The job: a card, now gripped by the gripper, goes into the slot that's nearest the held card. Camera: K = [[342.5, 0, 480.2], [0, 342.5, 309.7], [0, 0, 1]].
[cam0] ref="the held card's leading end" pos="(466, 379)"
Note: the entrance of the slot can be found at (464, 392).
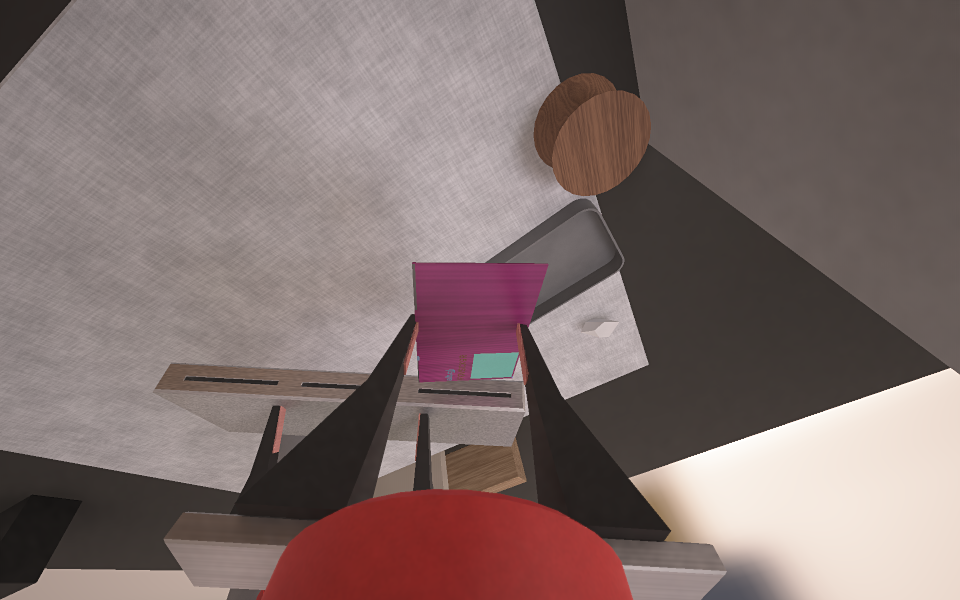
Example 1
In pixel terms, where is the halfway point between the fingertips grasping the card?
(469, 323)

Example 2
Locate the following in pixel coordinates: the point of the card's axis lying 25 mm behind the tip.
(469, 354)

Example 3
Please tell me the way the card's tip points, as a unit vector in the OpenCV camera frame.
[-0.10, 0.68, 0.73]

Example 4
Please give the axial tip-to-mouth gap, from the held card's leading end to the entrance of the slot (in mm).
13.3 mm

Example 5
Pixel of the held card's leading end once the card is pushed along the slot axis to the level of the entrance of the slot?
(466, 389)

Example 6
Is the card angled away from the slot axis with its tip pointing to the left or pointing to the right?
left

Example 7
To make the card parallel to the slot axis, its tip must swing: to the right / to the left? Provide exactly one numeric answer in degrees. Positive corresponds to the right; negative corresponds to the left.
4

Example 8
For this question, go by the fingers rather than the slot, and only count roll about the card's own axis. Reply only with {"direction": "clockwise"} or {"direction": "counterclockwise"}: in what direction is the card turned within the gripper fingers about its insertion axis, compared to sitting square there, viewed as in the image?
{"direction": "counterclockwise"}

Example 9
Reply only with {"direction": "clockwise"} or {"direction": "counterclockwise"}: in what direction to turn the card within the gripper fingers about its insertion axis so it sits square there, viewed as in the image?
{"direction": "clockwise"}

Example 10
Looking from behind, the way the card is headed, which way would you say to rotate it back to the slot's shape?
Clockwise.

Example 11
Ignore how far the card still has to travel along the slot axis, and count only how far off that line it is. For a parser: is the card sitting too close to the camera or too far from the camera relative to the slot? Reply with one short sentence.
It is too far from the camera.

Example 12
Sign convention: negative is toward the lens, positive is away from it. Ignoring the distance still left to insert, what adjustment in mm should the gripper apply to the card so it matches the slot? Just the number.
-2.4

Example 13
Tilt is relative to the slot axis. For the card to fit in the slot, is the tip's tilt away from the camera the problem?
No

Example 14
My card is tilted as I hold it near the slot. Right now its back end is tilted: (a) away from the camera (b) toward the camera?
a

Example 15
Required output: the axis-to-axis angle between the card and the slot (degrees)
8 deg
